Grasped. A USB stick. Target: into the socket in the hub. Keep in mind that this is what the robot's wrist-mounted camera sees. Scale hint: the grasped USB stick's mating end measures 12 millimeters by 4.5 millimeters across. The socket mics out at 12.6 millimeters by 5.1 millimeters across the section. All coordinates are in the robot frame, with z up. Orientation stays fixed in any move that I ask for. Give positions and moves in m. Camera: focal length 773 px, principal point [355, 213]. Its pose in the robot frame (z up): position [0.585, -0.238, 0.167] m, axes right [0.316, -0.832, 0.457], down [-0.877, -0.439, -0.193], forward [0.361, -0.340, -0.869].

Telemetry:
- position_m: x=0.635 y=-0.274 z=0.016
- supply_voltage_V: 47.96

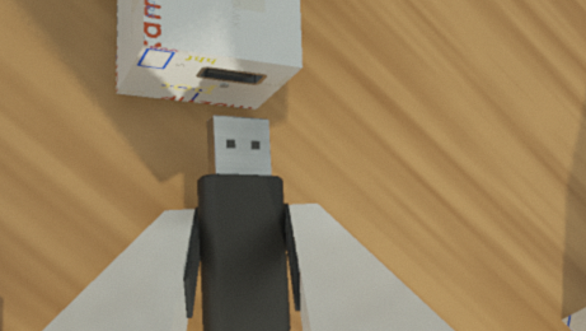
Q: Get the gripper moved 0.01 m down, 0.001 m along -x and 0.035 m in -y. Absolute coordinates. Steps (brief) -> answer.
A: Now at x=0.635 y=-0.274 z=0.016
Move by x=-0.001 y=-0.035 z=-0.010
x: 0.635 - 0.001 = 0.634
y: -0.274 - 0.035 = -0.309
z: 0.016 - 0.010 = 0.006
=> x=0.634 y=-0.309 z=0.006
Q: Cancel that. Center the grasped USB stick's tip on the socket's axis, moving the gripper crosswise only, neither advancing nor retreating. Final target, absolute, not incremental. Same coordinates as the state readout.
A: x=0.635 y=-0.274 z=0.013
